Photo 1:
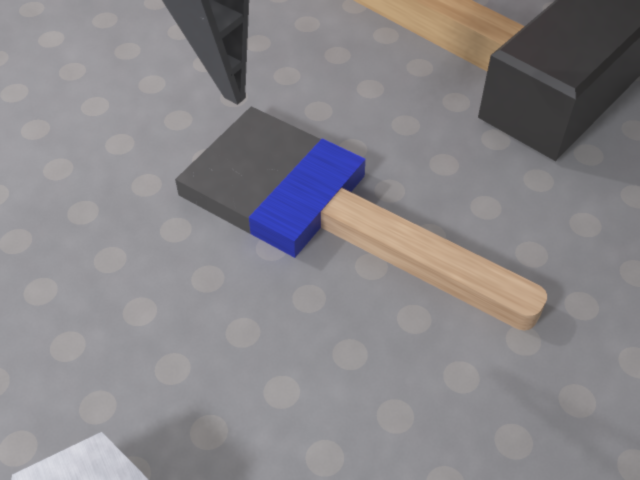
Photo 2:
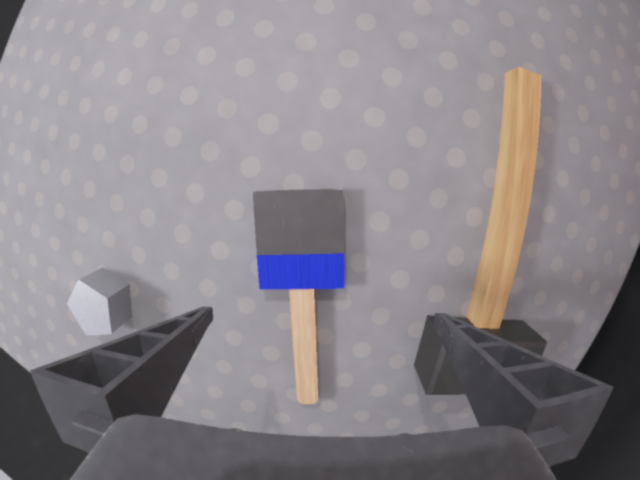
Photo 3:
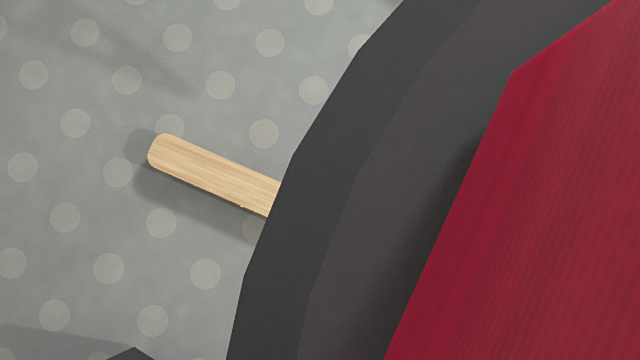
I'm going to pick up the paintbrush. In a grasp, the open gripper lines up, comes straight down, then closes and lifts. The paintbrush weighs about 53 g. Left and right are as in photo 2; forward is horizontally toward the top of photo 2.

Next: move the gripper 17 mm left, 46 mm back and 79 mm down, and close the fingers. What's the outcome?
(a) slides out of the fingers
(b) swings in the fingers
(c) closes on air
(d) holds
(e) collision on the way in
c

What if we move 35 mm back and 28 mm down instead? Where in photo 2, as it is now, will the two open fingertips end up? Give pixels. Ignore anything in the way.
(234, 345) and (412, 350)

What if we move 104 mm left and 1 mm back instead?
(62, 298) and (219, 318)
